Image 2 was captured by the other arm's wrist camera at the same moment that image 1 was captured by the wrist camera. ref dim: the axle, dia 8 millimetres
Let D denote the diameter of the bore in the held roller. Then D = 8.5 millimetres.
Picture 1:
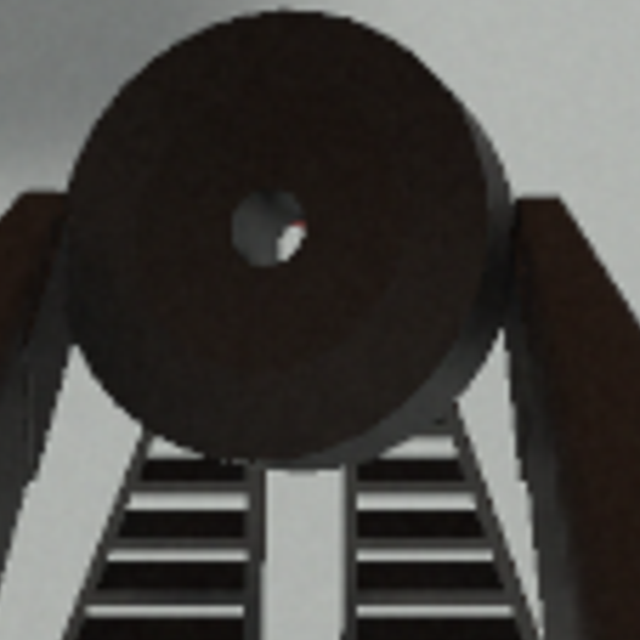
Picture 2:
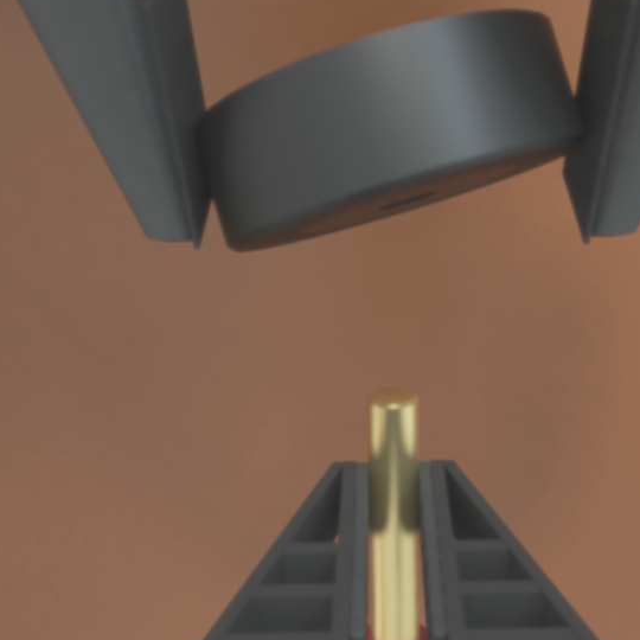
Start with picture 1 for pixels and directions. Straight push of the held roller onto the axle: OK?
Not yet. Swing the held roller's tail end 16° to the right and 12° toward the bottom of the picture, pivoting on its leading end. Move the held roller 2 mm to the left and 8 mm toward the top of the picture. Then slide it straight on.
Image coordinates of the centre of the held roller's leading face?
(312, 252)
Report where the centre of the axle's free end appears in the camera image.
(303, 184)
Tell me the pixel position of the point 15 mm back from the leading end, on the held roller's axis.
(271, 228)
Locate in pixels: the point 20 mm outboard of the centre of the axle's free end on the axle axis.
(298, 184)
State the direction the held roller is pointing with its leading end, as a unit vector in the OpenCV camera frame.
[0.23, 0.34, 0.91]
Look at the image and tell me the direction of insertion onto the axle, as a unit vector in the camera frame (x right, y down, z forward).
[-0.04, 0.14, 0.99]
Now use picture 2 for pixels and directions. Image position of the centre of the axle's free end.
(392, 395)
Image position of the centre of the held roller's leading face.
(407, 200)
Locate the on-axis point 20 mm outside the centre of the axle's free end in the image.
(391, 268)
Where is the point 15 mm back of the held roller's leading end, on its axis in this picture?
(376, 95)
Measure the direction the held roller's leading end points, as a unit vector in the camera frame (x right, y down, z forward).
[0.29, 0.96, -0.01]
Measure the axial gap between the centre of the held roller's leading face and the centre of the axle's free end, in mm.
31 mm
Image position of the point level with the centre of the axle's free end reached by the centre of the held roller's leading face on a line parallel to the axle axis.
(409, 415)
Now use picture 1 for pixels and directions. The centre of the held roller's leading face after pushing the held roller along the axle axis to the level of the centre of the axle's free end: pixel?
(319, 243)
